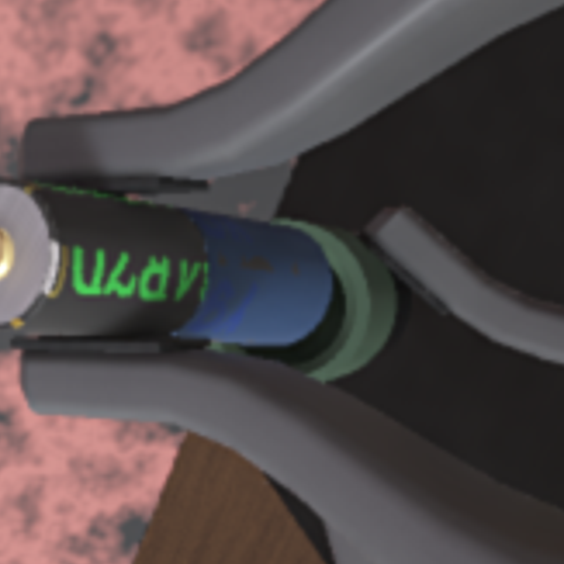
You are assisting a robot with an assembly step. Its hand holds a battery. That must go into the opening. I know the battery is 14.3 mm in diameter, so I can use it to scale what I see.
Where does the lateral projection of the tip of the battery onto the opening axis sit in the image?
(224, 311)
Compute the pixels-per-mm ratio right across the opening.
7.2
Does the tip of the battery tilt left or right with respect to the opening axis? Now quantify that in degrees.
right, 18°
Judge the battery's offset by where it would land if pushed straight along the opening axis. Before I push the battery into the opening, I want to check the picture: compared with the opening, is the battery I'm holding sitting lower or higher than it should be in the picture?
higher
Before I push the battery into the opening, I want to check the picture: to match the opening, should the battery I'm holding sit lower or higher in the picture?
lower
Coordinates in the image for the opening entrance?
(280, 305)
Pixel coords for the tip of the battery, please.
(278, 285)
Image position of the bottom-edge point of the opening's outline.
(280, 367)
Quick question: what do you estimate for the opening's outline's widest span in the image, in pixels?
124 px
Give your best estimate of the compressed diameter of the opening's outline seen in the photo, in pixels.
122 px
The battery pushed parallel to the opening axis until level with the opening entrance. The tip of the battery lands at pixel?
(328, 283)
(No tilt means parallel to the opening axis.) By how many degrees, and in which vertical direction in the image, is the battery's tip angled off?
4° down
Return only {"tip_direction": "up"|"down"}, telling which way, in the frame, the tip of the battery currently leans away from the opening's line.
{"tip_direction": "down"}
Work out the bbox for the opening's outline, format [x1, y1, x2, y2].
[220, 244, 344, 367]
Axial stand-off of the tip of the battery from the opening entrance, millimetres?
Unclear when looking along the axis: roughly 14 to 35 mm. A look from the side would help.
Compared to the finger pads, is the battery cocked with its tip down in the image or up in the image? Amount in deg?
down, 4°
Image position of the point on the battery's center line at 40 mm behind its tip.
(64, 261)
